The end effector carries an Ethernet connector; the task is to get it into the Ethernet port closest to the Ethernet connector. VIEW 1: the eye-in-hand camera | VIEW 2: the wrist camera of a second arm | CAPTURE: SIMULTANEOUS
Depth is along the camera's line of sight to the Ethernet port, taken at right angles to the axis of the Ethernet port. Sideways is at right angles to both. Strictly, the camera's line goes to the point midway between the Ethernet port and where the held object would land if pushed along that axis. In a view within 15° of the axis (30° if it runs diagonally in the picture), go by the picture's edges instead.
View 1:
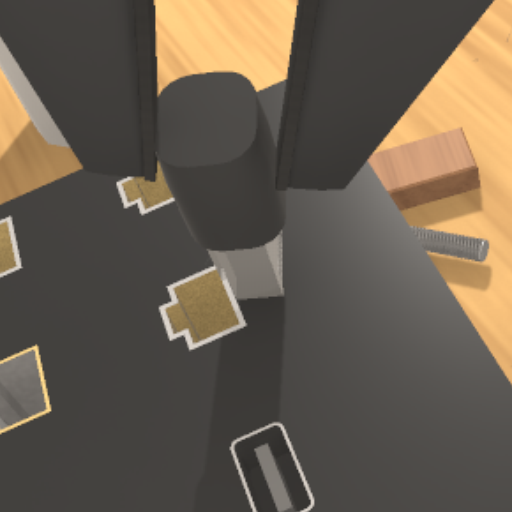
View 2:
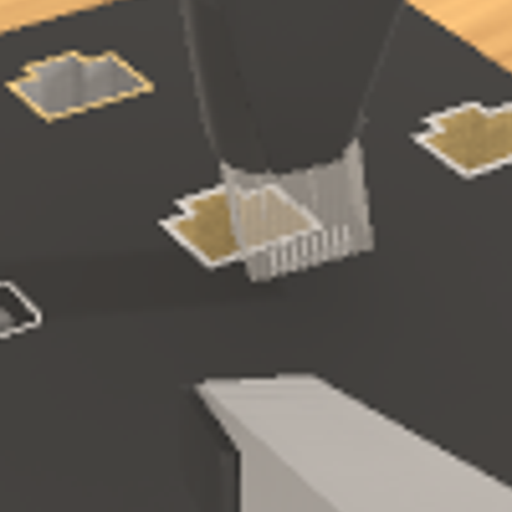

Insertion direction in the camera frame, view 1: [0.25, 0.59, 0.77]

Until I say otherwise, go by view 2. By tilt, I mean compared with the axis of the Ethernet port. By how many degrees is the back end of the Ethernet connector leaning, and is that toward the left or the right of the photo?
10.8°, toward the left.

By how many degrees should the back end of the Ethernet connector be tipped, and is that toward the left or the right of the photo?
10.8°, toward the right.
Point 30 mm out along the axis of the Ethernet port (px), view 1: [126, 152]
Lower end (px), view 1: [259, 262]
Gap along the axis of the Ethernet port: 3.8 mm

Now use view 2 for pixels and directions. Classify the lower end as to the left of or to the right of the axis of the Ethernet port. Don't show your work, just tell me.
Right

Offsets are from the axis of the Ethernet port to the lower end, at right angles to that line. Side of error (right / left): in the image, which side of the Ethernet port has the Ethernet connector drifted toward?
Right
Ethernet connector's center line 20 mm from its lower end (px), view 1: [230, 184]
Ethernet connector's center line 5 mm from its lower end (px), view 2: [296, 205]
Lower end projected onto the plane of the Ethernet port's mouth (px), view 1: [267, 279]
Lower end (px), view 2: [303, 244]
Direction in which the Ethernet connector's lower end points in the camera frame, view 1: [0.15, 0.40, 0.90]

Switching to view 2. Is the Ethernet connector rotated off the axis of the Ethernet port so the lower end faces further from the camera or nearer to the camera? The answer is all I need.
Further

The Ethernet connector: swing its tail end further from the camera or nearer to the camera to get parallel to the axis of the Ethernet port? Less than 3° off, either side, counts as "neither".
Further

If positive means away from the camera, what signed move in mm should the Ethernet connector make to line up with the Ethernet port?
+7.8 mm

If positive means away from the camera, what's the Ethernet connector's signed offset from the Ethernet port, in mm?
-7.8 mm

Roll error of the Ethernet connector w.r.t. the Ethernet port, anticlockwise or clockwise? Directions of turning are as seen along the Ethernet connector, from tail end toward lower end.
Clockwise

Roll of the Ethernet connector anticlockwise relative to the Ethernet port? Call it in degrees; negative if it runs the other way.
-20.8
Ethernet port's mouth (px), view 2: [242, 225]
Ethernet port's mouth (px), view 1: [205, 305]
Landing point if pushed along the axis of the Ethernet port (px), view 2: [299, 277]

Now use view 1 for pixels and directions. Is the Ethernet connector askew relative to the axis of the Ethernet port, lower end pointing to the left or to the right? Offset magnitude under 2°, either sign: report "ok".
ok

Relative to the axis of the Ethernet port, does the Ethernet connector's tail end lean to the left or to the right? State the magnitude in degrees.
0.3° right
